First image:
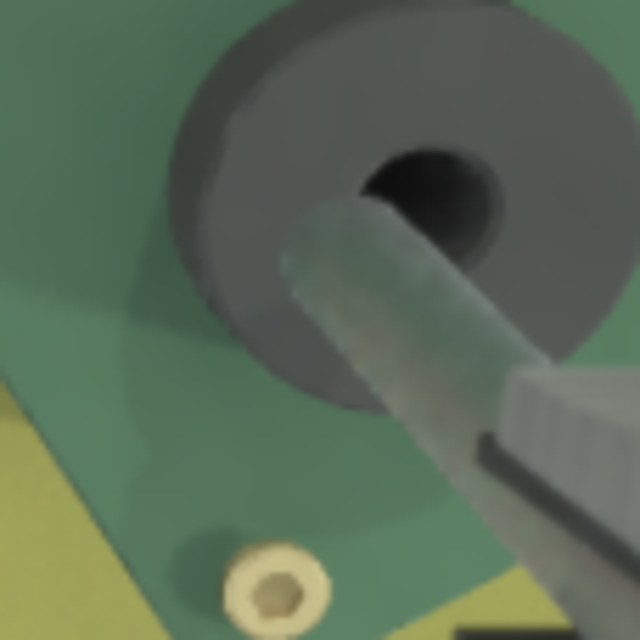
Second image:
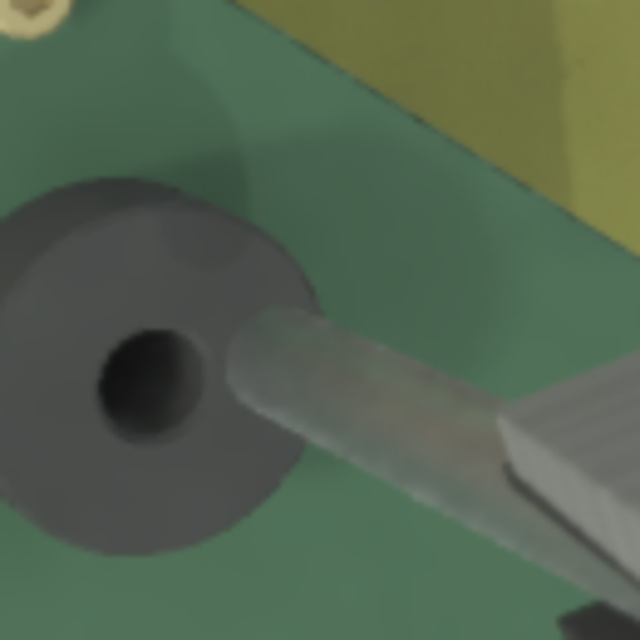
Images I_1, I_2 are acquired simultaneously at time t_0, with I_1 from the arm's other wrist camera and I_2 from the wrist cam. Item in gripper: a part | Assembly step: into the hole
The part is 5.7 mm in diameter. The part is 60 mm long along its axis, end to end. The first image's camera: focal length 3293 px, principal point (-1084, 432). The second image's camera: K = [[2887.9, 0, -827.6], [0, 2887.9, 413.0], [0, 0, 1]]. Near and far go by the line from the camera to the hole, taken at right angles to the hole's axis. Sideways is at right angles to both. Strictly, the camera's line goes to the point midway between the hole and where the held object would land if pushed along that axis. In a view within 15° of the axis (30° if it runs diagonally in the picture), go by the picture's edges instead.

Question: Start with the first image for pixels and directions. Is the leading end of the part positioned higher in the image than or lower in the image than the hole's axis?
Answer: Lower
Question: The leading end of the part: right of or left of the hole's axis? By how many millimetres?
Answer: Left, 4.7 mm
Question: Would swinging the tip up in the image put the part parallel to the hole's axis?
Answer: No
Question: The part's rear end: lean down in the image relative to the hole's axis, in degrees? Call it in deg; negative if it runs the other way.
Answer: +3
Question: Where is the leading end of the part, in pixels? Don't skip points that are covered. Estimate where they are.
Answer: (341, 251)
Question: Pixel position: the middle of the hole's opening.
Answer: (425, 214)
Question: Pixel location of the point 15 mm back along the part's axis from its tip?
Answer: (442, 359)
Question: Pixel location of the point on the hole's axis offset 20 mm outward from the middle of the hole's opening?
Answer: (559, 326)
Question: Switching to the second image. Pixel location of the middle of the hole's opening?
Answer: (155, 384)
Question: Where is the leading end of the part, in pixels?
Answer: (272, 356)
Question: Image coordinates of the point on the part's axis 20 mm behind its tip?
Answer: (456, 448)
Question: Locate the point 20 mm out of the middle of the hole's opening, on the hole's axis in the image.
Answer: (337, 491)
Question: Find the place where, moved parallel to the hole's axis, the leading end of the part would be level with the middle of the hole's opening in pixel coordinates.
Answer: (231, 335)
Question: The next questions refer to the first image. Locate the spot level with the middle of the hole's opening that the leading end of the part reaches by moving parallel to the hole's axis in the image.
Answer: (316, 226)
